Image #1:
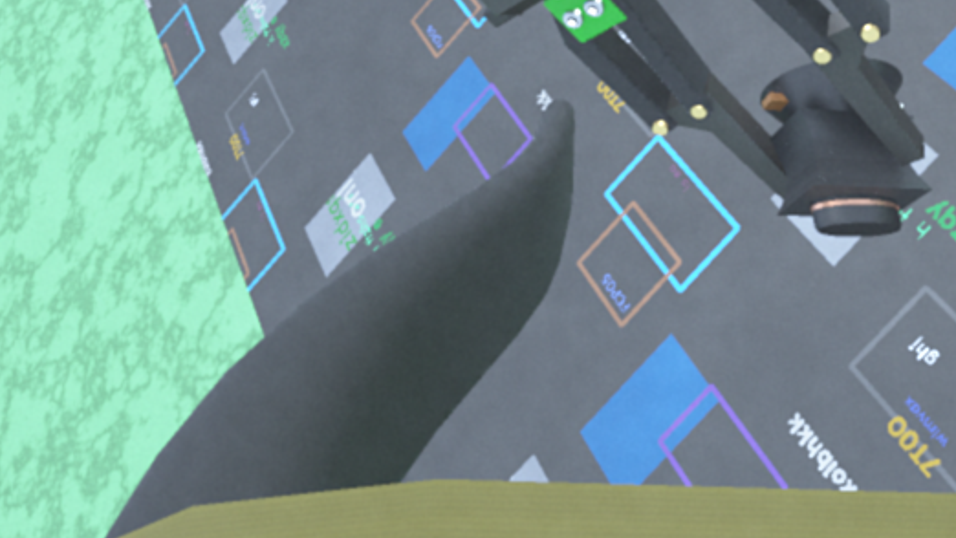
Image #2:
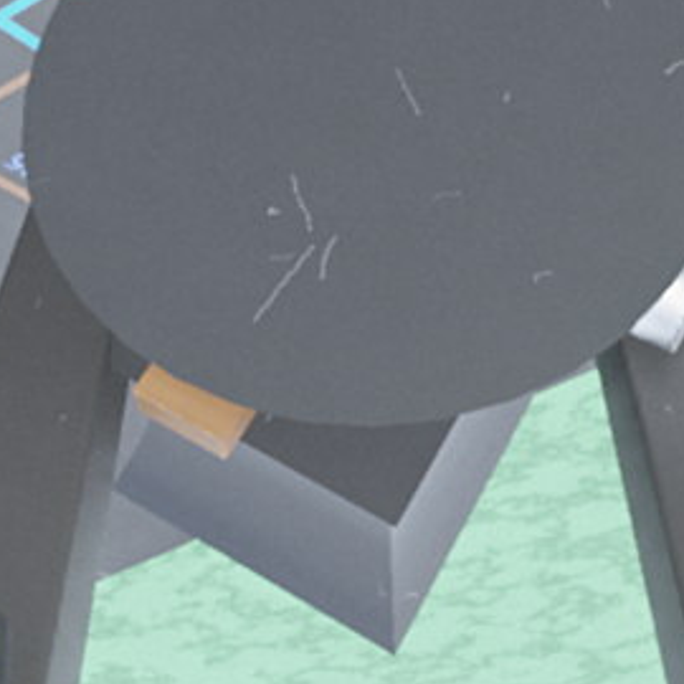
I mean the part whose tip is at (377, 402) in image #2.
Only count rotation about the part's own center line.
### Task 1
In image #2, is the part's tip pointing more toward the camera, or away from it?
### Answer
Away
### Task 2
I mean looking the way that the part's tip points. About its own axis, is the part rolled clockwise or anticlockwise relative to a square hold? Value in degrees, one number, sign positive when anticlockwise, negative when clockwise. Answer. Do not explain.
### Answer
-30.7
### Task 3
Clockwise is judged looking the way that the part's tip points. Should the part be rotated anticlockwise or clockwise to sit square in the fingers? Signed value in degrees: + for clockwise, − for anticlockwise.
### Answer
-30.7
